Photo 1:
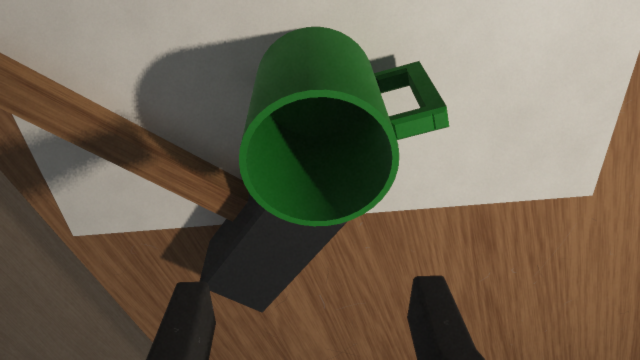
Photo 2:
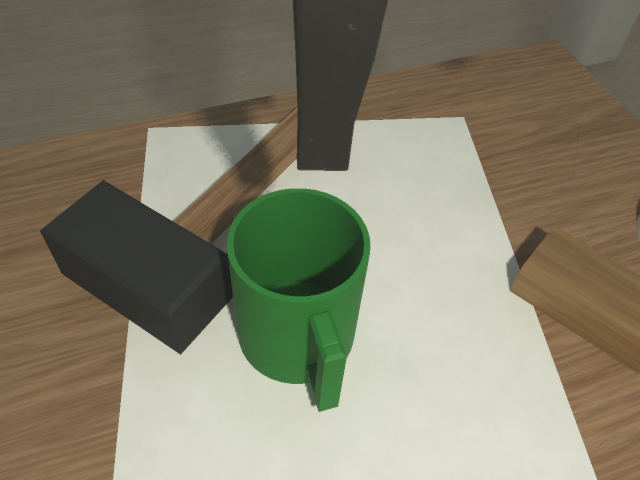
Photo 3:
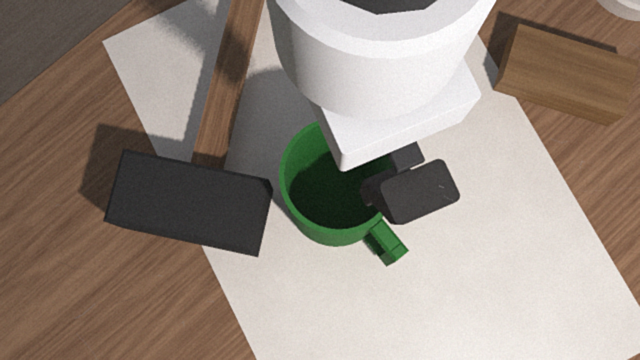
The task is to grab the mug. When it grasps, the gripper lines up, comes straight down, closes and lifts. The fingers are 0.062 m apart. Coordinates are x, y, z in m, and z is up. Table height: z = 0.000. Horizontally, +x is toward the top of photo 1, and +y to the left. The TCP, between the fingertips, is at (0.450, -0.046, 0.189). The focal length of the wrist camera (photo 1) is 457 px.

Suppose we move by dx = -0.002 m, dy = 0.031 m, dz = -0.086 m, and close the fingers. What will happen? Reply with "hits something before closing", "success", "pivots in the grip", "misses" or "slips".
misses

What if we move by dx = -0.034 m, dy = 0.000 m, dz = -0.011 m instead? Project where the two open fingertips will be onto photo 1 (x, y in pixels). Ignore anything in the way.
(229, 341) and (394, 336)

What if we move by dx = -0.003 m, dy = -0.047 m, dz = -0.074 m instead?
(343, 176) and (479, 174)

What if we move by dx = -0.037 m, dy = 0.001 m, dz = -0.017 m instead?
(229, 333) and (388, 329)
